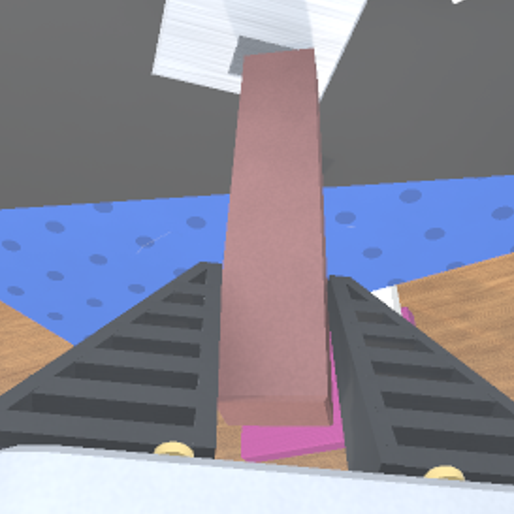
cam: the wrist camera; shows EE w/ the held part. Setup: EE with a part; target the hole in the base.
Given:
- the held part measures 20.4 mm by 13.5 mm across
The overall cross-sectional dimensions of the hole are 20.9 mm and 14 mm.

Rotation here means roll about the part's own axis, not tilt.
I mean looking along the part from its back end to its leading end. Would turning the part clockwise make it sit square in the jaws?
Yes

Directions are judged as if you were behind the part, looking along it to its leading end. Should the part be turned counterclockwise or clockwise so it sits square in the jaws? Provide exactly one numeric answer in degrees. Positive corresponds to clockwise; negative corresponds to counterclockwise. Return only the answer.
18

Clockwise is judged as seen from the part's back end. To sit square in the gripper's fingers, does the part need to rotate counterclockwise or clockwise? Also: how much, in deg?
18 deg clockwise
